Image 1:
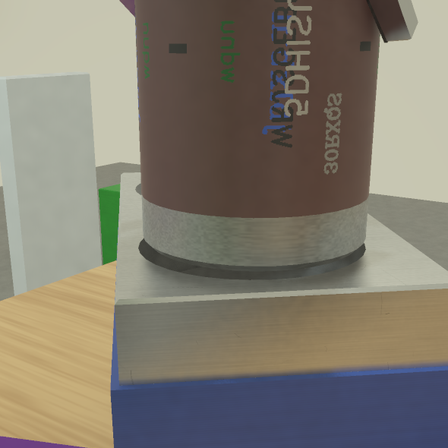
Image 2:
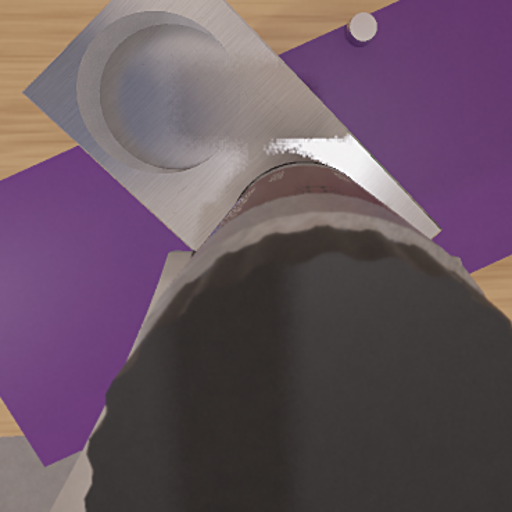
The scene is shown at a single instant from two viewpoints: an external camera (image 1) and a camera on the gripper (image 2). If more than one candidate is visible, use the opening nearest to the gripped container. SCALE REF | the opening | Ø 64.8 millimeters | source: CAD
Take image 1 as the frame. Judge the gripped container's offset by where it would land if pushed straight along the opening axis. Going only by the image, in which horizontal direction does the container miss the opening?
Rightward
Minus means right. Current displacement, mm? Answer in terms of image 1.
-1 mm
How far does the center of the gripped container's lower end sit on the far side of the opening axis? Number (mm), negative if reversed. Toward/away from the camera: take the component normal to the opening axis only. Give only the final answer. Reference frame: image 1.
0
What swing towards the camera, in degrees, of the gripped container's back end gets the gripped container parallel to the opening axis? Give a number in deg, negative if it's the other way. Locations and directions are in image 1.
0
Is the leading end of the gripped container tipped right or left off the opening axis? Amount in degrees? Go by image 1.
0 degrees
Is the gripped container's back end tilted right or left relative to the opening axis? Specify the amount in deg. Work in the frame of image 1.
0 degrees
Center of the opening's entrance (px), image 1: (250, 243)
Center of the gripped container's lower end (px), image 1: (253, 238)
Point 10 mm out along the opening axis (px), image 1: (250, 209)
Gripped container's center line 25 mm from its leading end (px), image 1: (254, 151)
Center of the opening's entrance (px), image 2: (303, 235)
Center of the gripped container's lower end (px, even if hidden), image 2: (304, 235)
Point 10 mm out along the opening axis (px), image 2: (304, 243)
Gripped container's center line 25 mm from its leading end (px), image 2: (307, 256)
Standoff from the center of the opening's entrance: 1 mm
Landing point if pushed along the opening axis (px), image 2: (304, 234)
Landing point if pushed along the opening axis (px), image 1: (252, 243)
